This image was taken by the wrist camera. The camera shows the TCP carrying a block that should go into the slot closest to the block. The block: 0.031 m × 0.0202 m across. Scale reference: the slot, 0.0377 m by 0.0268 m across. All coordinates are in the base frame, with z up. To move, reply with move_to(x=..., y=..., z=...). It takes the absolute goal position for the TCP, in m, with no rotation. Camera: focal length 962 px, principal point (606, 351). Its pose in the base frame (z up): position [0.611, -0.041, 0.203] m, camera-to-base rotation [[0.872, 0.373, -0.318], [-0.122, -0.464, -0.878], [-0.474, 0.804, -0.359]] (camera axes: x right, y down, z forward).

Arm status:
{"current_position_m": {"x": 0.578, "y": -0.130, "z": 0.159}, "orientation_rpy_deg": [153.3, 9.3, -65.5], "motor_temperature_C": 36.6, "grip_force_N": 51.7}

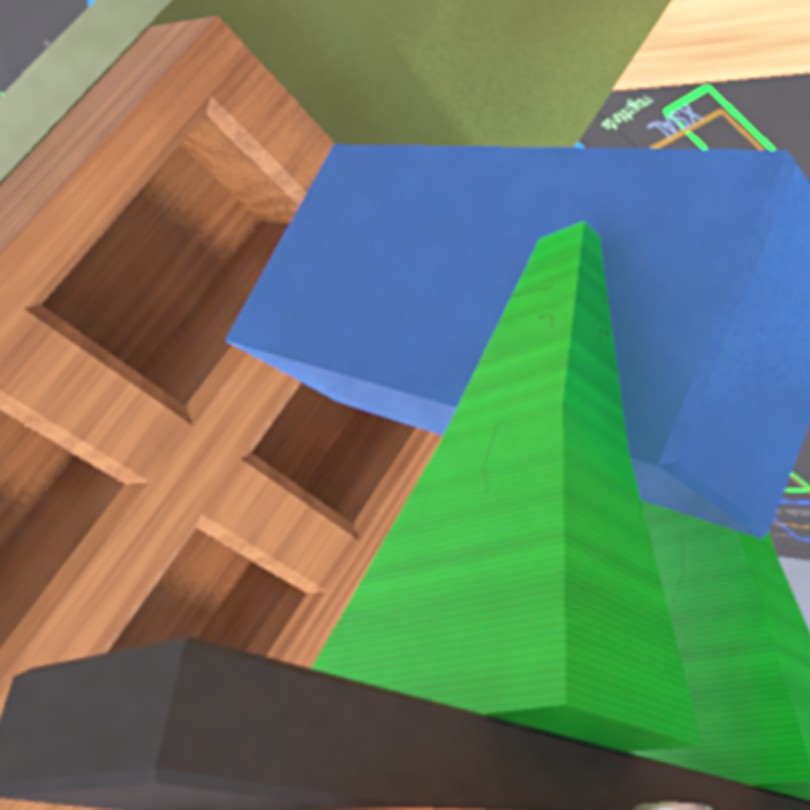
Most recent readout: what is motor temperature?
36.6 C
